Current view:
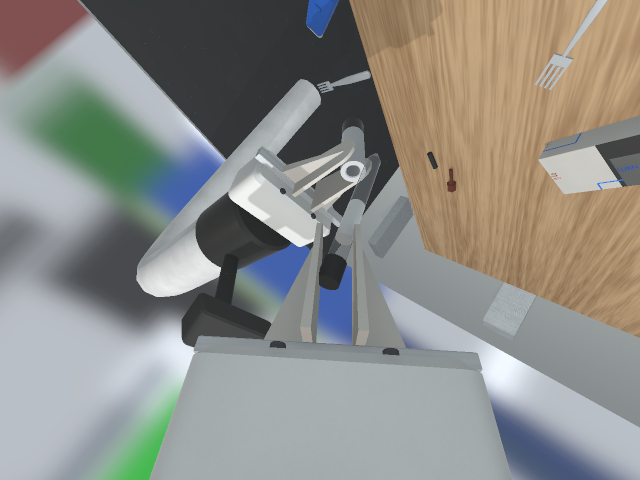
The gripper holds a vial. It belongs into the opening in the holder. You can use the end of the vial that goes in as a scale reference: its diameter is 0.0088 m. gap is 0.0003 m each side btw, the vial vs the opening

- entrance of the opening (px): [353, 171]
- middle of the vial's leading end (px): [376, 154]
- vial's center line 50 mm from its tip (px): [356, 207]
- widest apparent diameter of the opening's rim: 14 px
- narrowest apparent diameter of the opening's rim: 11 px
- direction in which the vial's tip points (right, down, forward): [0.33, -0.73, 0.60]
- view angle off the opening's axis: 36°
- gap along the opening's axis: 2.5 mm
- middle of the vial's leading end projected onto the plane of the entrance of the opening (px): [375, 152]
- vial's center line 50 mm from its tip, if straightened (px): [381, 209]
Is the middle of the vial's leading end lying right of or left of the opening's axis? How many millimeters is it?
right, 15.4 mm
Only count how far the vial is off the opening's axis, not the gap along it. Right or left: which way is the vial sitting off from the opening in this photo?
right
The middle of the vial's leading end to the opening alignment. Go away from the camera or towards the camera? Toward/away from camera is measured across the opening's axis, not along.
away
